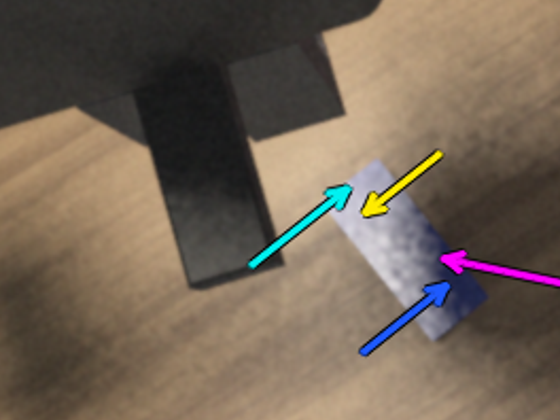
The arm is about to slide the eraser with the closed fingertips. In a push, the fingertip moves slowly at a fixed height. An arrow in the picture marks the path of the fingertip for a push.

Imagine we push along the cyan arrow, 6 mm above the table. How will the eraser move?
It slides, and turns clockwise by about 25° (seen from above).
